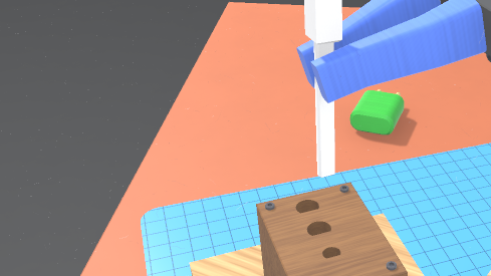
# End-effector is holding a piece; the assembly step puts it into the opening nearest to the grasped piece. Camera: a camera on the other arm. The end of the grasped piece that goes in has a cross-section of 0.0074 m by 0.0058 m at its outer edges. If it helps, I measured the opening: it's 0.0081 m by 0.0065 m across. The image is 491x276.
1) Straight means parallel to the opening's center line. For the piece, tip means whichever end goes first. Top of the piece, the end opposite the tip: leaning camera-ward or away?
Away
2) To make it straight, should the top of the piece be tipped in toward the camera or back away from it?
It should be tipped 4 degrees in toward the camera.
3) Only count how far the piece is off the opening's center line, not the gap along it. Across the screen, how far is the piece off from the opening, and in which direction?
1.2 mm to the left
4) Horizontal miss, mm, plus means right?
-1.2 mm
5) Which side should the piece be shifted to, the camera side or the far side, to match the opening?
The camera side, 3.4 mm.
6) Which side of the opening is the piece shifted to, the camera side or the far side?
The far side, 3.4 mm.
